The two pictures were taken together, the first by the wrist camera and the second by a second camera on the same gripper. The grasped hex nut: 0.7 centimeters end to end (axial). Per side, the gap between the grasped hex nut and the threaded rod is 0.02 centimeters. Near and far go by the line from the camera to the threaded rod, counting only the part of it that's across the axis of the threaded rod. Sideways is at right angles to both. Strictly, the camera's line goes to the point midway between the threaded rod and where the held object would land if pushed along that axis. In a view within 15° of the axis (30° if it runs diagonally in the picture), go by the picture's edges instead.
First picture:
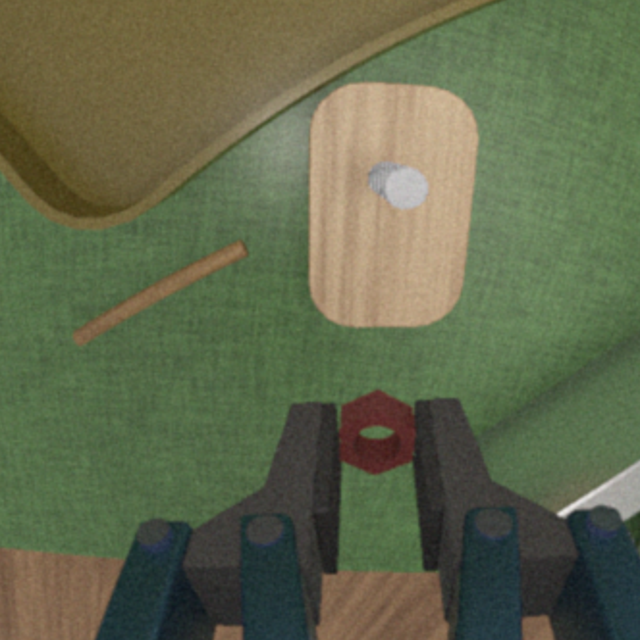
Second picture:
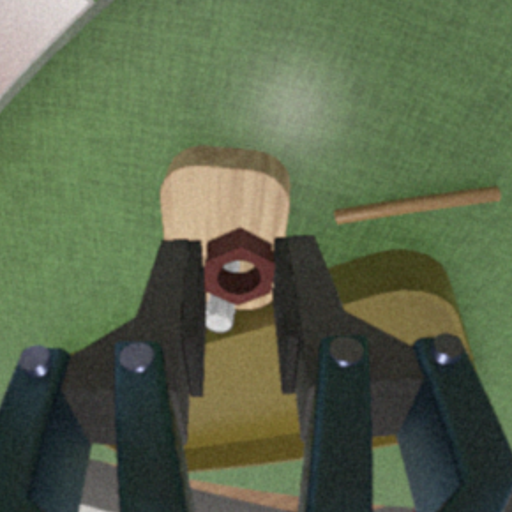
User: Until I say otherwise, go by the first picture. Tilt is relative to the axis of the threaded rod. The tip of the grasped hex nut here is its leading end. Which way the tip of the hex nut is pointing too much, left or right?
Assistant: It points too much to the right.
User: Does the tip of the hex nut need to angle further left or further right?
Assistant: Further left
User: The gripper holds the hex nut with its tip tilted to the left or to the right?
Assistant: The tip is tilted to the right.
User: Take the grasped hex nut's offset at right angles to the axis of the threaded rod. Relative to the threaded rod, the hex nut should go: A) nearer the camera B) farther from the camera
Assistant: A
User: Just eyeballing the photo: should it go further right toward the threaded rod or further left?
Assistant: It should go further right.
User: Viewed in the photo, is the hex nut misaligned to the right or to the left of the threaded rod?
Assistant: Left
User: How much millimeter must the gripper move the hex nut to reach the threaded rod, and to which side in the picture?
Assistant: 24.5 mm to the right
